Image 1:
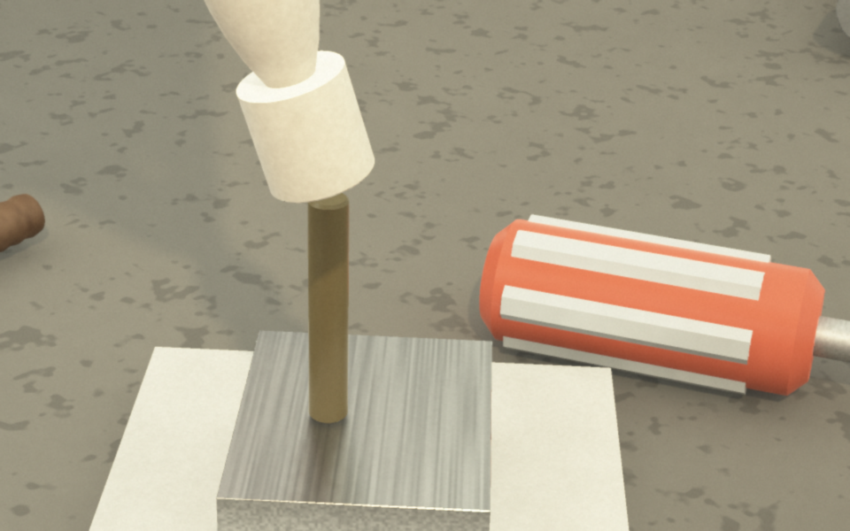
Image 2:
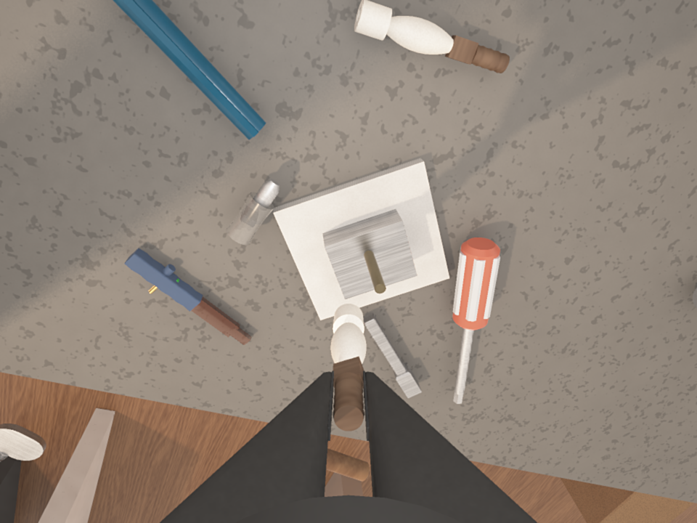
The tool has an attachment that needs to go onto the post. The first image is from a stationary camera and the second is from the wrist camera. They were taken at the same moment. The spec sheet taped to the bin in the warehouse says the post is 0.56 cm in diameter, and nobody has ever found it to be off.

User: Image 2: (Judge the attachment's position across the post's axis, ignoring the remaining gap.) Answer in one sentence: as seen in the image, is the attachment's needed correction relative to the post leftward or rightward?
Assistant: Its needed correction is rightward.
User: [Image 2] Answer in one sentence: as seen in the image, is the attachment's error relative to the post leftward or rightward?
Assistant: Its error is leftward.
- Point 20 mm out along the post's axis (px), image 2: [389, 314]
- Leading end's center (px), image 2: [348, 316]
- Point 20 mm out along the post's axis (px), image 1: [328, 56]
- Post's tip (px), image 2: [380, 289]
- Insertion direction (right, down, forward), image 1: [-0.03, 0.88, 0.48]
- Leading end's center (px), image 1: [322, 176]
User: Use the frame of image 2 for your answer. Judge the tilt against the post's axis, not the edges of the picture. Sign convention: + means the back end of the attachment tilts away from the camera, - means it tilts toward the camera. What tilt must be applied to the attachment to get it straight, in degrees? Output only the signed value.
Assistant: +16
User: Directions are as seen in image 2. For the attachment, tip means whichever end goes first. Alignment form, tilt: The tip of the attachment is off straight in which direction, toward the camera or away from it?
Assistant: The tip is off straight by 16° away from the camera.
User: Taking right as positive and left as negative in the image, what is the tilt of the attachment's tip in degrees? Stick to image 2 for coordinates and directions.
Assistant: 3°
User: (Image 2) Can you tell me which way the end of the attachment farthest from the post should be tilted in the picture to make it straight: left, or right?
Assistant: Right
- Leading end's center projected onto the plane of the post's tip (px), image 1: [322, 260]
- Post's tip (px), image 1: [328, 197]
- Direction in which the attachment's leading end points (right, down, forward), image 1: [0.25, 0.84, 0.48]
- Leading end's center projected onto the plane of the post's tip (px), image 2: [345, 302]
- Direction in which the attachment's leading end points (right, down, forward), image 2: [0.00, -0.25, 0.97]
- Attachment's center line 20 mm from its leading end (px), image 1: [273, 24]
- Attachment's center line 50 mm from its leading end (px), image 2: [348, 373]
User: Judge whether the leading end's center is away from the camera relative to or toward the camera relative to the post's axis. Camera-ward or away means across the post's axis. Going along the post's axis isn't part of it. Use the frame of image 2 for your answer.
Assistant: Away
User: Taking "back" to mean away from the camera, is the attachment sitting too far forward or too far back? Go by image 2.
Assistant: too far back
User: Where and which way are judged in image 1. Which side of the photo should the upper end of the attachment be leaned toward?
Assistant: The right.
